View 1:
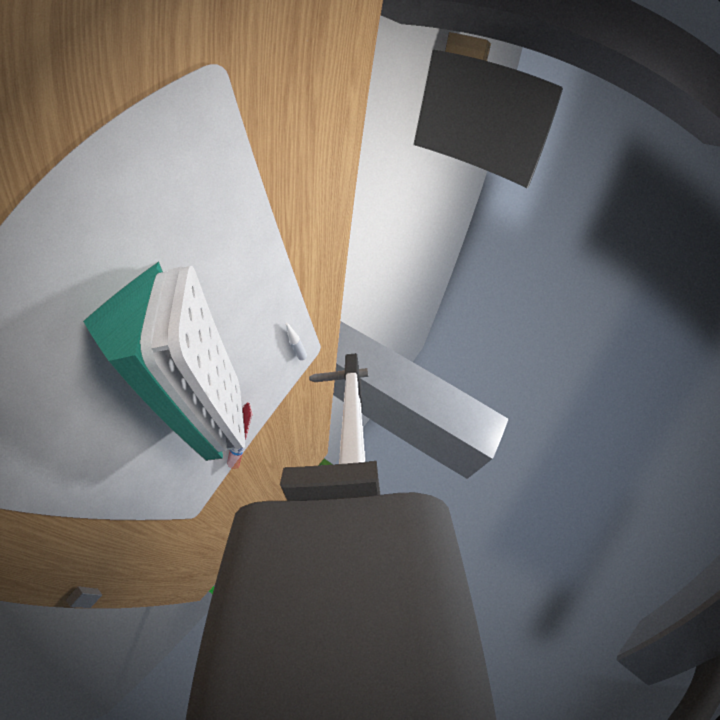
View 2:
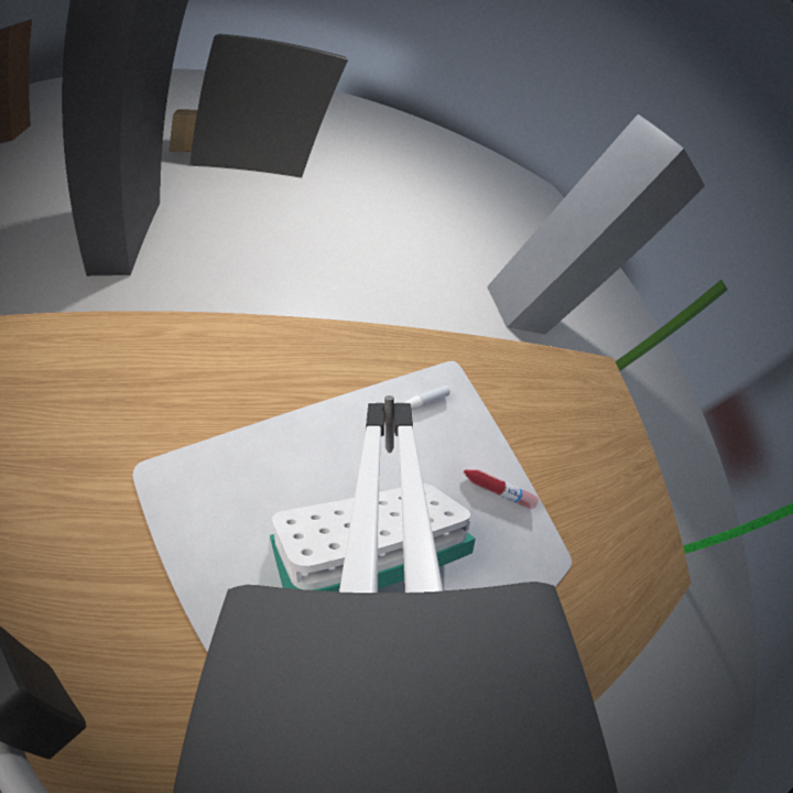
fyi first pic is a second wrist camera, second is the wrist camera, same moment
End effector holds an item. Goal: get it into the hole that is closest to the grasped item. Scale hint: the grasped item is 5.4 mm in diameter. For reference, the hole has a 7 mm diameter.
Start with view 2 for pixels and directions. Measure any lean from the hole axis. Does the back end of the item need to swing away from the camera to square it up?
Yes
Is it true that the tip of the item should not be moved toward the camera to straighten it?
No
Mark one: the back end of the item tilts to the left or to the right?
left
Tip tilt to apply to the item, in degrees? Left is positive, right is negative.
+3°
